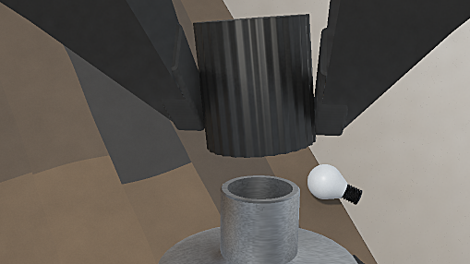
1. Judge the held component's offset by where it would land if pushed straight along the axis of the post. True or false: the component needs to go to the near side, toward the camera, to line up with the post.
False
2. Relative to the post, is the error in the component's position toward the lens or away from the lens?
Toward the lens
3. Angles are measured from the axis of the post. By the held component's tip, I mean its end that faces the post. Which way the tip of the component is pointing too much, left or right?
It points too much to the right.
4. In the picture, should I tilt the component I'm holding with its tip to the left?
Yes
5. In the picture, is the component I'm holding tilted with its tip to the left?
No
